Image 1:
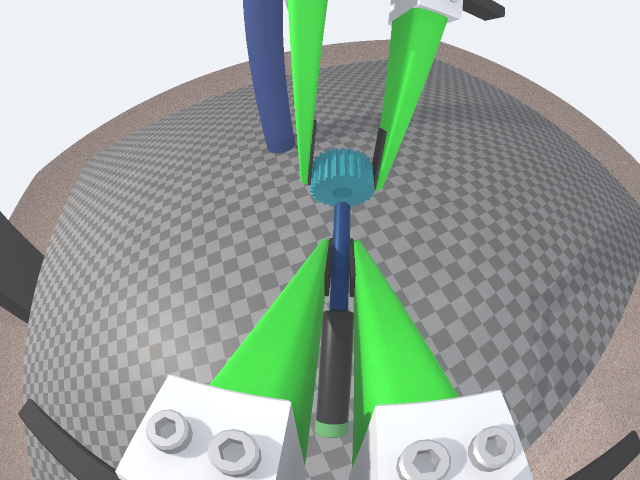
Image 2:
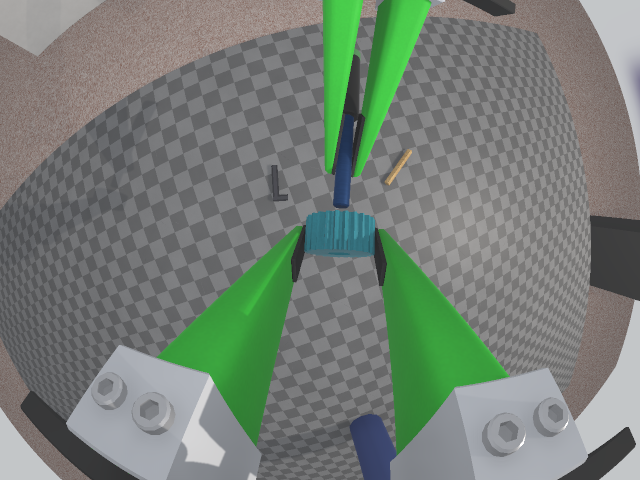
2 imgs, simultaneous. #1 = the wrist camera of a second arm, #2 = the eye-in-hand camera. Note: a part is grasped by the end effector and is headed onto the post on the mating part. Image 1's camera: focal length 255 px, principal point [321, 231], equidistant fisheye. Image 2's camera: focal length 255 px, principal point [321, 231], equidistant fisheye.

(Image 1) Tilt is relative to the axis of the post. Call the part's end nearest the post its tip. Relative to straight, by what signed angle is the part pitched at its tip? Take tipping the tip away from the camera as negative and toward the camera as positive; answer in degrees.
-3.1°
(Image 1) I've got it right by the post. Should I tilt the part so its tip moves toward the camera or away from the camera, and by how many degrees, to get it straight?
Tip toward the camera, 3.1°
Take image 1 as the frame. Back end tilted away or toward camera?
toward
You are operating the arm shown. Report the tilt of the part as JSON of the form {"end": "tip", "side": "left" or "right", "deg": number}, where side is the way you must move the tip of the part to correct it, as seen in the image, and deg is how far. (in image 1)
{"end": "tip", "side": "left", "deg": 1.7}
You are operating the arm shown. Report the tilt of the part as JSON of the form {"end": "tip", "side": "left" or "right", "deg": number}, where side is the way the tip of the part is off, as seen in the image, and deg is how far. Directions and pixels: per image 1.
{"end": "tip", "side": "right", "deg": 1.7}
